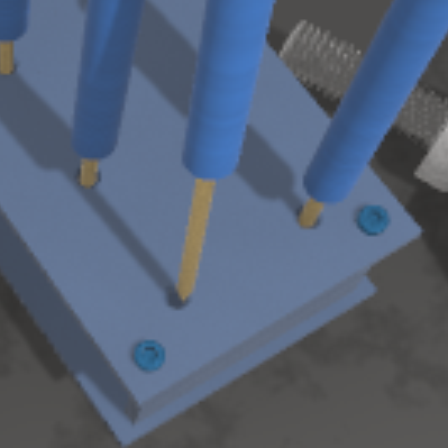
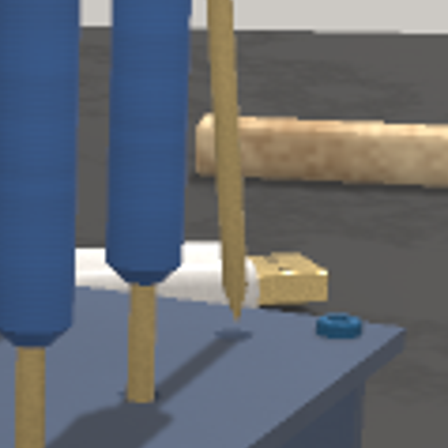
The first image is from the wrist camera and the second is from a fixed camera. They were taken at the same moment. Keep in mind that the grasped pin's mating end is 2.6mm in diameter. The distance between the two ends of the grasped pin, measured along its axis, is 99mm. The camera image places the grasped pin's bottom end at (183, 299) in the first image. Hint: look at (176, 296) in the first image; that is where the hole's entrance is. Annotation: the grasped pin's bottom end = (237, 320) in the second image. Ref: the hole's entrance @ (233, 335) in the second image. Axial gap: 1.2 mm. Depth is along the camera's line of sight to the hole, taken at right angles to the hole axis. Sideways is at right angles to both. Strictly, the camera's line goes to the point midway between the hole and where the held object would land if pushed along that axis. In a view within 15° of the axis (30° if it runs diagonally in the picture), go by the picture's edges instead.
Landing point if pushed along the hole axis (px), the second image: (236, 332)
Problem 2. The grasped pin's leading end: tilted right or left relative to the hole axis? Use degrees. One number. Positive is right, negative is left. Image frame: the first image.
5.1
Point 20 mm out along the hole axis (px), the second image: (241, 142)
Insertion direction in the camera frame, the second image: [-0.02, 0.96, 0.29]
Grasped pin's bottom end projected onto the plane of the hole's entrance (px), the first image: (182, 302)
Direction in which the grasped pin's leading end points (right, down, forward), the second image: [0.07, 0.92, 0.40]
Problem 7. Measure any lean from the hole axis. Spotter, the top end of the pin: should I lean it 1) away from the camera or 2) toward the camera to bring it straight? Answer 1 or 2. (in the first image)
2
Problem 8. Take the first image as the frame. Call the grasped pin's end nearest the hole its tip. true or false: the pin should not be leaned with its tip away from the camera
false
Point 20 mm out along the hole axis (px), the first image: (195, 247)
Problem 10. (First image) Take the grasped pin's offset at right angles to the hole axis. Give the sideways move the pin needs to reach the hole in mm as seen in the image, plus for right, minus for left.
-1.0 mm
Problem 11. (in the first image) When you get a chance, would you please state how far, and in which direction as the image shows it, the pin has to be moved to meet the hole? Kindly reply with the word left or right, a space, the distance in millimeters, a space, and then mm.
left 1.0 mm
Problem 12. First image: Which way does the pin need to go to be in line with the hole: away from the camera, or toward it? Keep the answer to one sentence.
It needs to go away from the camera.
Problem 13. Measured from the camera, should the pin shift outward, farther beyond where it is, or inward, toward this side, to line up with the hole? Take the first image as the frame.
Outward
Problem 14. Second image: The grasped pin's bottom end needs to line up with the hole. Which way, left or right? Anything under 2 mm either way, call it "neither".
neither
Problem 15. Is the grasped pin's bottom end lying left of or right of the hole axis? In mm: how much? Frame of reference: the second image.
Right, 0.3 mm
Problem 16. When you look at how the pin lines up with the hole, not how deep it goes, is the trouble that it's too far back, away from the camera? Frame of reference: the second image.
Yes
